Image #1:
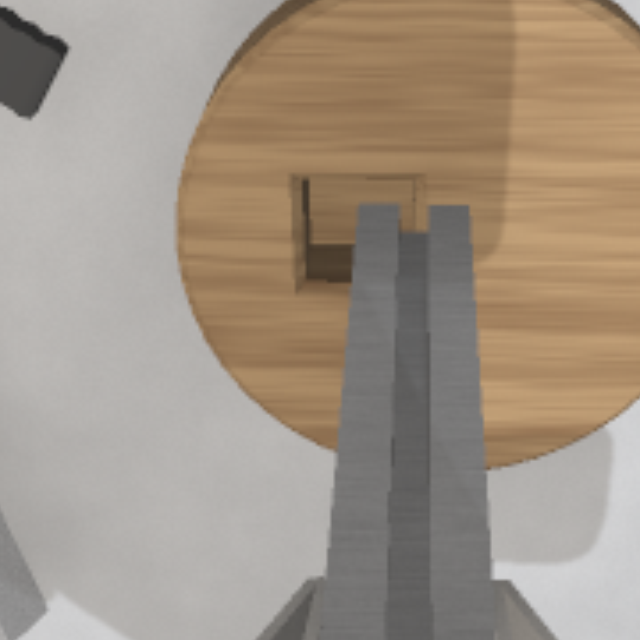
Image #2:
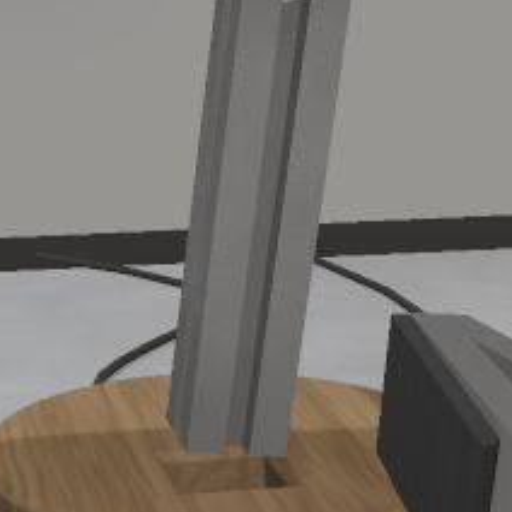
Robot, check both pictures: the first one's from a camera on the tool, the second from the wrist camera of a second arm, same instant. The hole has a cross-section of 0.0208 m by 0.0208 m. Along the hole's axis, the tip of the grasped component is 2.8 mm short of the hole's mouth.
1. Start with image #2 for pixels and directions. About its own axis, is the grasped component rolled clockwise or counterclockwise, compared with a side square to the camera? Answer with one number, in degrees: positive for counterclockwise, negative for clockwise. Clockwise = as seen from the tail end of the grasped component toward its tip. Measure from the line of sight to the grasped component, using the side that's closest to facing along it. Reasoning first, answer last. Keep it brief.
Across its tip, its midline runs from [176, 435] to [271, 439]
Square to the camera, that would run from [175, 430] to [273, 444]
So it's rolled about 16° counterclockwise
=> 16
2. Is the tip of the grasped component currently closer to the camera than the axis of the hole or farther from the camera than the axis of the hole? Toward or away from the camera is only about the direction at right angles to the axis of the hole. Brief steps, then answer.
Image #2: tip at [224, 437], hole at [226, 467]
Image #1: tip at [413, 251], hole at [359, 236]
Let g be the gap along the axis, d the offset away from image #2's camera, and s the offset to the right in image #2
s ≈ -0.5 mm
In image #2 it looks 6.2 mm out along the axis: 0.94 g + 0.35 d = 6.2
In image #1 it looks 10.2 mm across the axis (right is positive): 0.99 d - 0.17 s = 10.2
Solving: g = 2.8 mm, d = 10.2 mm
=> Farther
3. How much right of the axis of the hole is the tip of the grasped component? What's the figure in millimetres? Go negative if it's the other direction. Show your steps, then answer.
Tip at [224, 437], hole at [226, 467]
Gap along the axis ≈ 2.8 mm
Pushed straight in, it lands at [224, 450]
Its miss has a component of 2.6 px left
Scale that way ≈ 5.04 px/mm
Offset = 2.6 / 5.04 = 0.5 mm
=> -0.5
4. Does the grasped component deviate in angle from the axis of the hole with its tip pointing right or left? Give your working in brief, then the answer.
Tip at [224, 437]
50 mm back along its center line: [255, 195]
If it were straight, that would be at [223, 194]
The difference has a component of 31.7 px right
At about 5.23 px/mm, that's 31.7 / 5.23 = 6.1 mm
Its tail end leans asin(6.1 / 50) = 7° that way, so its tip points left
=> Left
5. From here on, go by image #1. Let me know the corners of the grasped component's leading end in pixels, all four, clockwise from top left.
[358, 203], [469, 204], [465, 298], [360, 296]
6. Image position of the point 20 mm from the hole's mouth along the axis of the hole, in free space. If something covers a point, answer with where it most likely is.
[356, 281]
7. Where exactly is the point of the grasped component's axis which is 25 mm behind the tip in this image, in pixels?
[412, 327]
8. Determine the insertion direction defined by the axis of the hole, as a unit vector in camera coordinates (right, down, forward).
[-0.02, -0.51, 0.86]
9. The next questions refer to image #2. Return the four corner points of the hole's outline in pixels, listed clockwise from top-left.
[164, 454], [264, 447], [293, 482], [186, 490]
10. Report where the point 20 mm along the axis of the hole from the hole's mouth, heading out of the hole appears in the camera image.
[226, 371]
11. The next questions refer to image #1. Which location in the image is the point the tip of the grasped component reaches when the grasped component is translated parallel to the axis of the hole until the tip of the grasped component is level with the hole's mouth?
[413, 245]
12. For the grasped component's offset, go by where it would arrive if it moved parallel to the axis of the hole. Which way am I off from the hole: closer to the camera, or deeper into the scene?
Deeper into the scene.
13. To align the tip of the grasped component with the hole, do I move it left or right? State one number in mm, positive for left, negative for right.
10.1
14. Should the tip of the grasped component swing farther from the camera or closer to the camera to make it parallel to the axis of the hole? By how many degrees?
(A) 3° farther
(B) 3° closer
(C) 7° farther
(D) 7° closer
C
